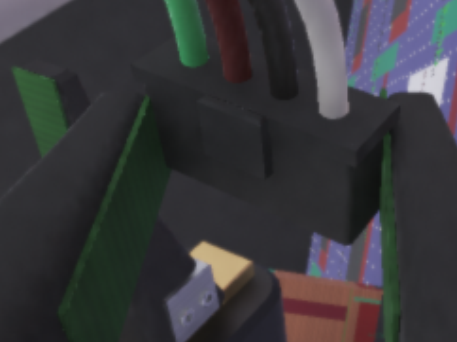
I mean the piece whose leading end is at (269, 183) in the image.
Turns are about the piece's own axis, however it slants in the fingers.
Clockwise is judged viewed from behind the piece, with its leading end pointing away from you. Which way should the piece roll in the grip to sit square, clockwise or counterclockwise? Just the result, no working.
counterclockwise
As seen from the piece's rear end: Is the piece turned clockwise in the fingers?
yes
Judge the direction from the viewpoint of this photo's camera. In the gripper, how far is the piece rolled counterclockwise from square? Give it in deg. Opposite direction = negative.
-31
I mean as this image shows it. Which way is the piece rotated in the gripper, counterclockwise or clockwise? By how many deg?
clockwise, 31 degrees
